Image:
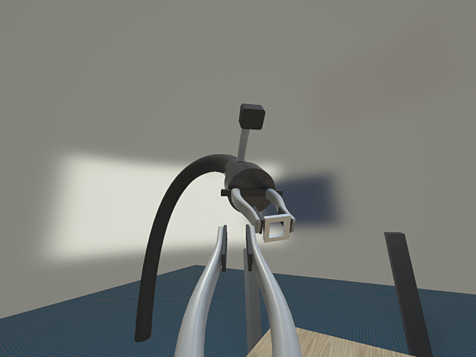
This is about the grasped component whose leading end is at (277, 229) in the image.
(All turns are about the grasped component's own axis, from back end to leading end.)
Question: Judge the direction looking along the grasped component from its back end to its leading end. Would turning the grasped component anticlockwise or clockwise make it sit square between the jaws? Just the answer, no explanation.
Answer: Anticlockwise
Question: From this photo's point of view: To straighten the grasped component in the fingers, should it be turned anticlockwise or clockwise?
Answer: Clockwise
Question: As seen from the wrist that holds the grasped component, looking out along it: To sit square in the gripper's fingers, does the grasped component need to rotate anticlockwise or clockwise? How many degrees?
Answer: 5° anticlockwise
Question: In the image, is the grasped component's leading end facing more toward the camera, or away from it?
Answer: Toward
